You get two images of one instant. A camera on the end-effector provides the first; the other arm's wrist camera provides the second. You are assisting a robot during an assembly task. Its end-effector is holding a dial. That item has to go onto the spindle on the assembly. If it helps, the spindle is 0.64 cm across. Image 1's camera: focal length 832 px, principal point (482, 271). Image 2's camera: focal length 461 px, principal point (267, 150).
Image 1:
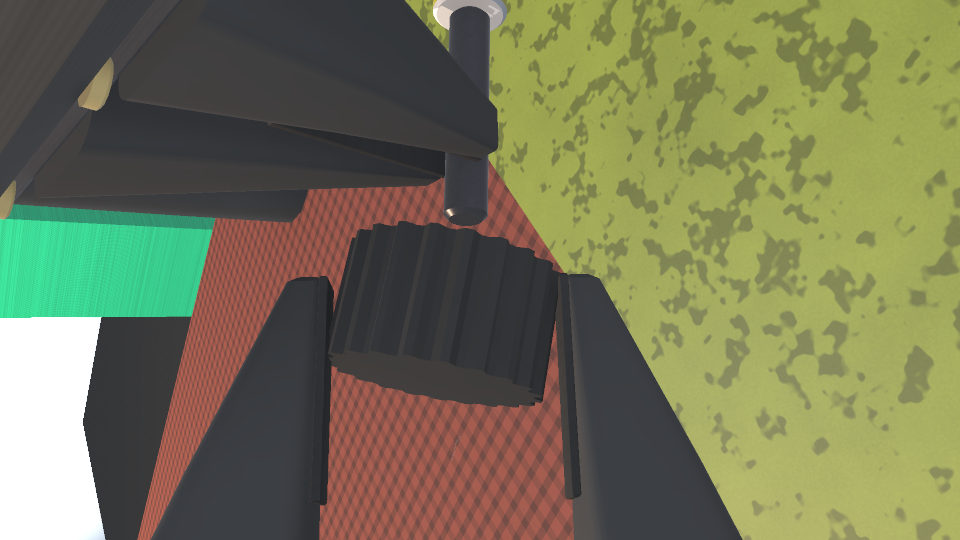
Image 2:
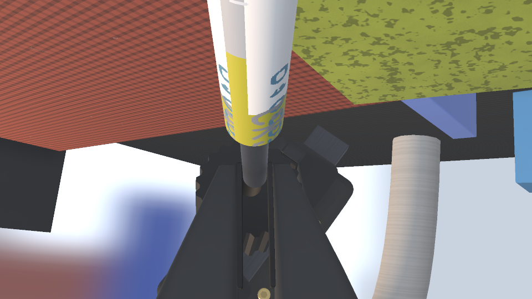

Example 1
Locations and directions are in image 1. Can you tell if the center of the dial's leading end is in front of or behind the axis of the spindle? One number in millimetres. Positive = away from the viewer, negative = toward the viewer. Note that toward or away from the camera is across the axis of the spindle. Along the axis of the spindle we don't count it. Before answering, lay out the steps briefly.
Image 1: leading end at (456, 263), spindle at (465, 219)
Image 2: leading end at (249, 185), spindle at (254, 177)
Let g be the gap along the axis, d the offset away from image 1's camera, and s the offset to the right in image 1
s ≈ -1.2 mm
In image 1 it looks 6.4 mm out along the axis: 0.93 g + 0.37 d = 6.4
In image 2 it looks -1.6 mm across the axis (right is positive): -0.78 d + 0.63 s = -1.6
Solving: g = 6.5 mm, d = 1.1 mm
Answer: +1.1
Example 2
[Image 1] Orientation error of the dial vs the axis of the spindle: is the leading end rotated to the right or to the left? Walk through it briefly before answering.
Leading end at (456, 263)
10 mm back along its center line: (443, 330)
If it were straight, that would be at (454, 331)
The difference has a component of 11.6 px to the left
At about 7.14 px/mm, that's 11.6 / 7.14 = 1.6 mm
Its back end leans asin(1.6 / 10) = 9° that way, so its leading end points to the right
Answer: right
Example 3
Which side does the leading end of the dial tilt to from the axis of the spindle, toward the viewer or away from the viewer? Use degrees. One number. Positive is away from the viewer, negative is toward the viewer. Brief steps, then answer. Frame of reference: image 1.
If it were straight, the dial would be seen about 71° from end-on
It's seen about 72° from end-on
Its back end leans 72 - 71 = 1° away from the viewer, so its leading end points toward the viewer
Answer: -1
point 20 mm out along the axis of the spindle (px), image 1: (462, 354)
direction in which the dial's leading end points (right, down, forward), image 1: [0.18, -0.94, 0.31]
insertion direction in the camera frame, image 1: [0.01, -0.95, 0.32]
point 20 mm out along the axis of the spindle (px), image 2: (255, 198)
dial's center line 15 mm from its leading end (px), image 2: (244, 206)
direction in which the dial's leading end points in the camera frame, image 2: [0.13, -0.49, -0.86]
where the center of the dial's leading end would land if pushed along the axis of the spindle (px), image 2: (249, 178)
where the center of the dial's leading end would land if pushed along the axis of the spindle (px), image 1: (457, 222)
